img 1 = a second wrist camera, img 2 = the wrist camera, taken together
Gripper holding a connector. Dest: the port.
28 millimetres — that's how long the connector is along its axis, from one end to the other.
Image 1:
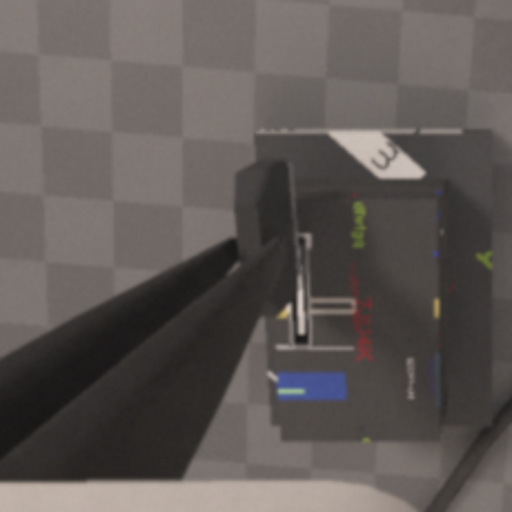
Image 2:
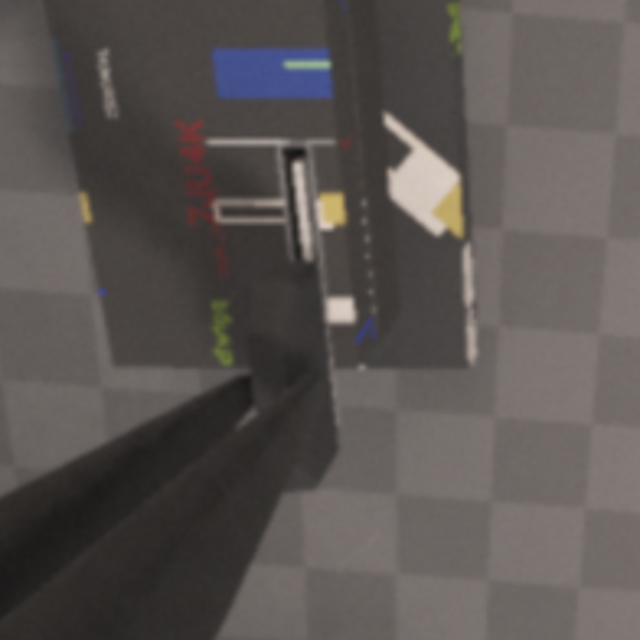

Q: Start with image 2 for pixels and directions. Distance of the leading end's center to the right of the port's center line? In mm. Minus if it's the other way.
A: 1.2
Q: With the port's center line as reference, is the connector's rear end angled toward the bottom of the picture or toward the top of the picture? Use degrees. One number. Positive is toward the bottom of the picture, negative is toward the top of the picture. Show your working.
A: Leading end at (319, 346)
20 mm back along its center line: (286, 386)
If it were straight, that would be at (283, 391)
The difference has a component of 5.9 px toward the top of the picture
At about 5.37 px/mm, that's 5.9 / 5.37 = 1.1 mm
Its rear end leans asin(1.1 / 20) = 3° that way, so its leading end points toward the bottom of the picture
Answer: -3
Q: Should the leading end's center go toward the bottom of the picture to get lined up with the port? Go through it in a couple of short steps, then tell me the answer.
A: Leading end at (319, 346), port at (303, 233)
Gap along the axis ≈ 2.0 mm
Pushed straight in, it lands at (322, 342)
Its miss has a component of 109.9 px toward the bottom of the picture
Scale that way ≈ 5.03 px/mm
Offset = 109.9 / 5.03 = 21.8 mm
Answer: No
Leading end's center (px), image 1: (289, 220)
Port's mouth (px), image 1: (299, 292)
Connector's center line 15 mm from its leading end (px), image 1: (269, 236)
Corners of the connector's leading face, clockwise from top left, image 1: (275, 163), (292, 163), (301, 274), (285, 274)
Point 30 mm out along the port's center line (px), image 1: (262, 334)
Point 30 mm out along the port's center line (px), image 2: (242, 286)
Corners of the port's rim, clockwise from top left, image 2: (280, 144), (307, 145), (326, 315), (300, 315)
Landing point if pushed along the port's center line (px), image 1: (291, 218)
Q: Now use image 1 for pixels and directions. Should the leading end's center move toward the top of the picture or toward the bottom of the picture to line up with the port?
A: Down
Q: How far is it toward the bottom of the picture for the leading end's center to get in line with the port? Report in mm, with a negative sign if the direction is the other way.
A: 21.9
